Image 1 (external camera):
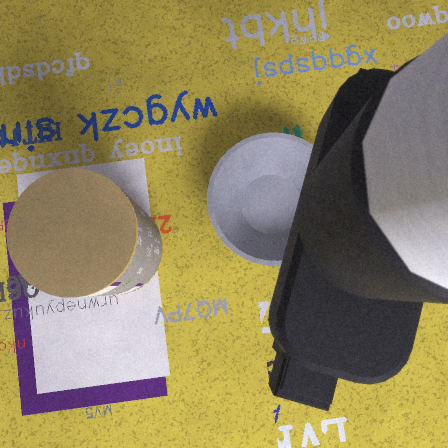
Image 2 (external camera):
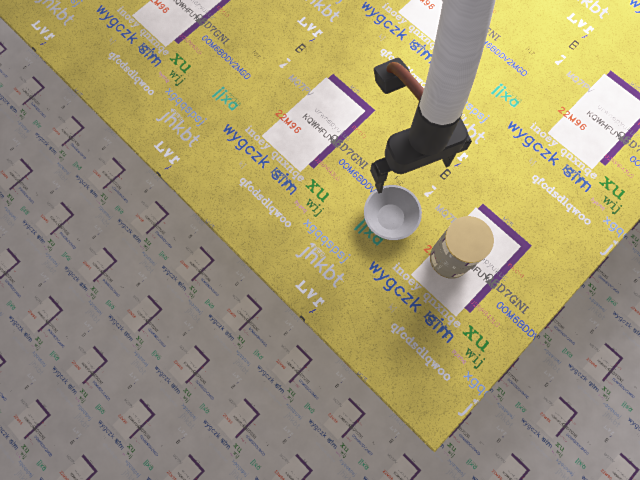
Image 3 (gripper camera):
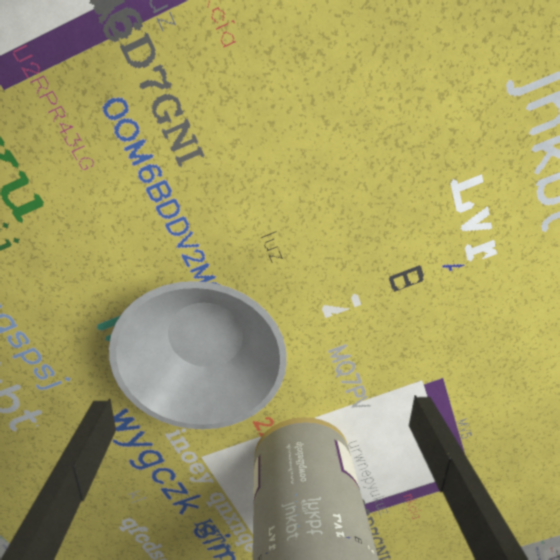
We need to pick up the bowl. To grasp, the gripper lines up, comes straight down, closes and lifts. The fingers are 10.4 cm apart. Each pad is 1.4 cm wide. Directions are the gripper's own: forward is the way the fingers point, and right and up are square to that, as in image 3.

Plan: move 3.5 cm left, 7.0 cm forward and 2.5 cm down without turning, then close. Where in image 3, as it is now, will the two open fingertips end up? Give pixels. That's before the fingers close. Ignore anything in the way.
(98, 358) and (295, 357)

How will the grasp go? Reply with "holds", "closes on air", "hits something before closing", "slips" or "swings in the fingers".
holds

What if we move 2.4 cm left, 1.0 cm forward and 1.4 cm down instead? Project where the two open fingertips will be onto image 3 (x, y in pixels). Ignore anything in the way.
(63, 424) and (336, 420)

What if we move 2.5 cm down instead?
(123, 467) and (400, 461)

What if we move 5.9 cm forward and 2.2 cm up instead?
(151, 286) and (373, 287)

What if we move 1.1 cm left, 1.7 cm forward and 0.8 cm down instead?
(102, 399) and (365, 396)
